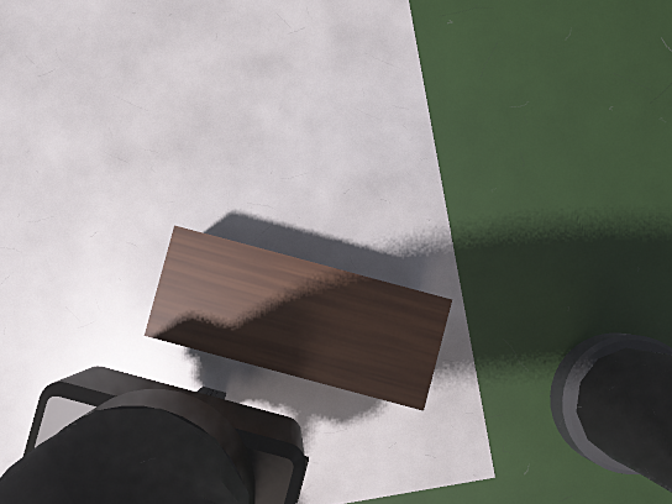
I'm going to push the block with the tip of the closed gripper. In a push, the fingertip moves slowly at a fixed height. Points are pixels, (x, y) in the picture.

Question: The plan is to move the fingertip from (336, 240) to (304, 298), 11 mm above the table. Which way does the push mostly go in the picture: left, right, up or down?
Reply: down

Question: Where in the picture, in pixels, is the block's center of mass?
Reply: (296, 314)

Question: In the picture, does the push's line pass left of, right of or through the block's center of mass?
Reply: Through it

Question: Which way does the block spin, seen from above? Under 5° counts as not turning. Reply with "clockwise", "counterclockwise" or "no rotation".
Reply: no rotation
